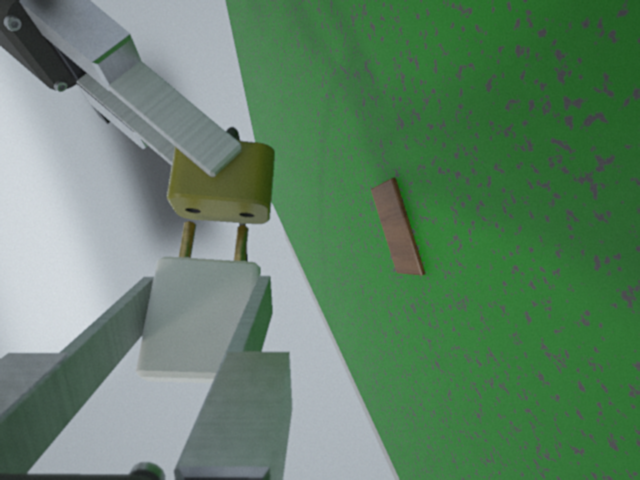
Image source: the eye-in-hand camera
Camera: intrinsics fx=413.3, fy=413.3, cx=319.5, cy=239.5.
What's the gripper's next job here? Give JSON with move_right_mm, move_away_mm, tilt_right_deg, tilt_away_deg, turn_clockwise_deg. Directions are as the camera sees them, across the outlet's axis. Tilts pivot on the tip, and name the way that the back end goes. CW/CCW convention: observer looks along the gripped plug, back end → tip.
{"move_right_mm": 0.6, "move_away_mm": -4.8, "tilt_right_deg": 1, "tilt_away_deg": 10, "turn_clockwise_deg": 0}

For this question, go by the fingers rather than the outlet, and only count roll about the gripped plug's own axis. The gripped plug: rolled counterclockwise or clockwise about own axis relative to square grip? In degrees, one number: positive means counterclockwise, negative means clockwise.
-10

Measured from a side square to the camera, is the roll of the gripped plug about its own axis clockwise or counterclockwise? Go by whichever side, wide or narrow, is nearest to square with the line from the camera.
counterclockwise

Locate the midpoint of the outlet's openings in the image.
(220, 212)

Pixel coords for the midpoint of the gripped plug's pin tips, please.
(217, 225)

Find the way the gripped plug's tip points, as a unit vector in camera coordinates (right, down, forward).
[0.01, -0.90, 0.44]

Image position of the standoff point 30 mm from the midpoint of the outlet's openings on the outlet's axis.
(210, 296)

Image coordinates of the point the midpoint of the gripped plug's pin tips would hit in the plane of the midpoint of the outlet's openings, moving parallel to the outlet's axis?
(218, 216)
